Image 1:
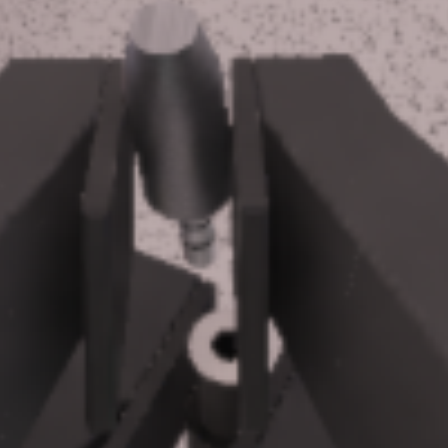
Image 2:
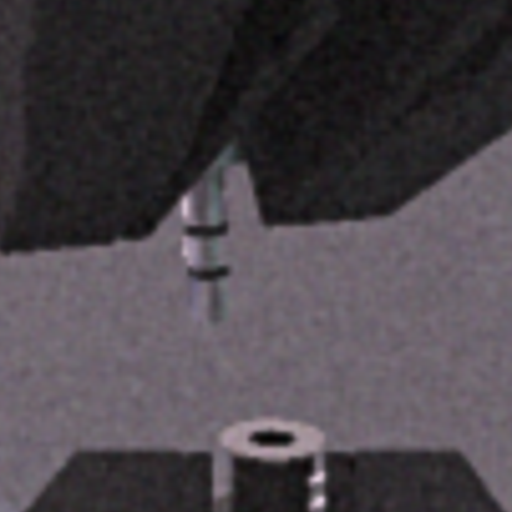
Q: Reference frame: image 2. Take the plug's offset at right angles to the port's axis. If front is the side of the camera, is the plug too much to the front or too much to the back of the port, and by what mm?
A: Too much to the back, 4 mm.
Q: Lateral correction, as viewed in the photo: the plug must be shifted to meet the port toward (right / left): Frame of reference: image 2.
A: Right
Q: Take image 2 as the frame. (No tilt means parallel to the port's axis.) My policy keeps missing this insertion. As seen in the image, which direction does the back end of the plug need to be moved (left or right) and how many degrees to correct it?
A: Right, 3.8 degrees
